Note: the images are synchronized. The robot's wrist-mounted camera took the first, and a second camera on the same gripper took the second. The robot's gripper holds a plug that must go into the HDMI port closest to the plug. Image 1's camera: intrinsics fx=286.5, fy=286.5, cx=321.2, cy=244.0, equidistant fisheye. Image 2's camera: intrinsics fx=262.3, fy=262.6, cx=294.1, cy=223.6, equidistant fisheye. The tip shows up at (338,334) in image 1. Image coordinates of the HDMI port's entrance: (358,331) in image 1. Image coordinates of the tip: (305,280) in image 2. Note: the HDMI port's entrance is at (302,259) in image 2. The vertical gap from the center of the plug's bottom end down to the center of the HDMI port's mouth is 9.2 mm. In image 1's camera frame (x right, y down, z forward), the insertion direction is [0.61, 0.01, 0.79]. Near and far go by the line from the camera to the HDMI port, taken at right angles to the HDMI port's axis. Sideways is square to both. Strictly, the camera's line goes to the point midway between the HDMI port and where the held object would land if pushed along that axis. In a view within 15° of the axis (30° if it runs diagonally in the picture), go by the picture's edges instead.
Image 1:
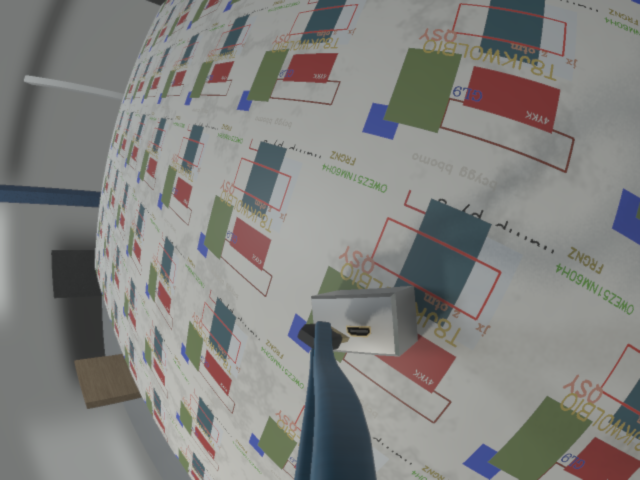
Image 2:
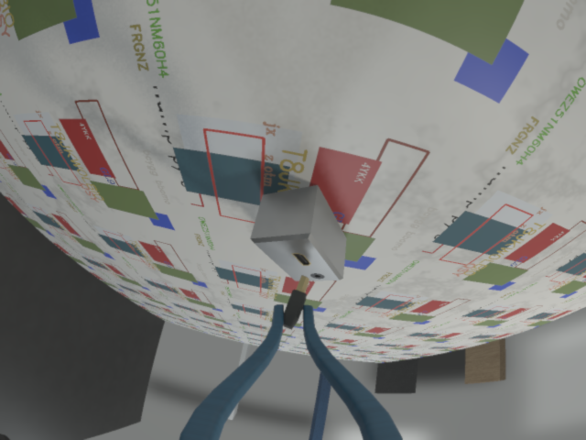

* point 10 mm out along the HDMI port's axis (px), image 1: (348,336)
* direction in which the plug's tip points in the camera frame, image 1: [0.58, 0.20, 0.79]
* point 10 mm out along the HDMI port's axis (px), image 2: (299,276)
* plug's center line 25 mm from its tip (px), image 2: (289,321)
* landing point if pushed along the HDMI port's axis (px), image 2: (307,265)
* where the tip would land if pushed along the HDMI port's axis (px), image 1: (347,331)
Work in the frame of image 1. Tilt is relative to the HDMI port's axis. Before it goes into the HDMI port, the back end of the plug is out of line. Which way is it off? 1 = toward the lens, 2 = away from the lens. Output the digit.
1
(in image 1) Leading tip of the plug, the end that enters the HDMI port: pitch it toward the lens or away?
Toward the lens
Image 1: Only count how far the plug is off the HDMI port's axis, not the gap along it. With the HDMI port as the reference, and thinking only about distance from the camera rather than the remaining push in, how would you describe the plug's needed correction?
Closer to the camera
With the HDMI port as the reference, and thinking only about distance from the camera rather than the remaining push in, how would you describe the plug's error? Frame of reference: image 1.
Further from the camera than the target
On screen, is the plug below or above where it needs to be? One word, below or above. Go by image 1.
above
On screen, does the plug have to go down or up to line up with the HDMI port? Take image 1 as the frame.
Down
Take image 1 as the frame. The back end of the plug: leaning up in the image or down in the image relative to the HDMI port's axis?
up
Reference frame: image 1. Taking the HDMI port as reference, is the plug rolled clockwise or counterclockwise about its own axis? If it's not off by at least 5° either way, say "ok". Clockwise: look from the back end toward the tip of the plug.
clockwise
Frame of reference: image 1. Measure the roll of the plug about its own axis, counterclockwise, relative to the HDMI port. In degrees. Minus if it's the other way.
-26
